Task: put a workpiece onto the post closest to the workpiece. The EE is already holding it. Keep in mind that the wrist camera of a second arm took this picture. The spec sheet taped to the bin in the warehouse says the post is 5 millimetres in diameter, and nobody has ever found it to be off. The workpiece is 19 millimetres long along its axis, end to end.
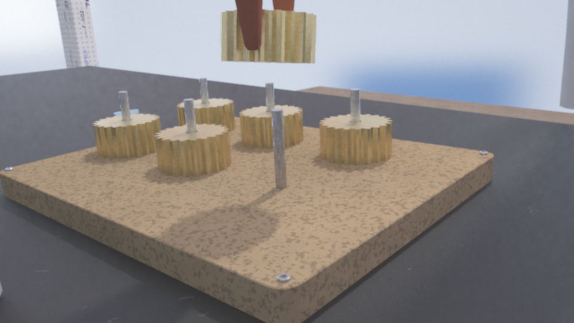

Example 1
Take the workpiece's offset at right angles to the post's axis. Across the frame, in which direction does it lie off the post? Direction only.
left
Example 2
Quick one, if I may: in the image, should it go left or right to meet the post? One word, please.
right
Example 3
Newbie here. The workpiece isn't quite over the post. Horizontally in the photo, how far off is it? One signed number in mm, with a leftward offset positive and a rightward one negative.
+2.6 mm
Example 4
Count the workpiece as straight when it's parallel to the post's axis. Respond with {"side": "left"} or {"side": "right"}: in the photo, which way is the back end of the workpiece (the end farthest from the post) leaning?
{"side": "right"}
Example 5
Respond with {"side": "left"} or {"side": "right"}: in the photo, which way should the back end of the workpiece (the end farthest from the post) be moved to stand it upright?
{"side": "left"}
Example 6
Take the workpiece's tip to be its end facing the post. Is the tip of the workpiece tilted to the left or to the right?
The tip is tilted to the left.
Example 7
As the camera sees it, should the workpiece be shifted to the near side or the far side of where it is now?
the far side
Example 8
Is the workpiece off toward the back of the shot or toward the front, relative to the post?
Toward the front
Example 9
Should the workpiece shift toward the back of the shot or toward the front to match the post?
Toward the back
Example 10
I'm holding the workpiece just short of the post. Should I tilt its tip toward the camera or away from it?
Away from the camera.
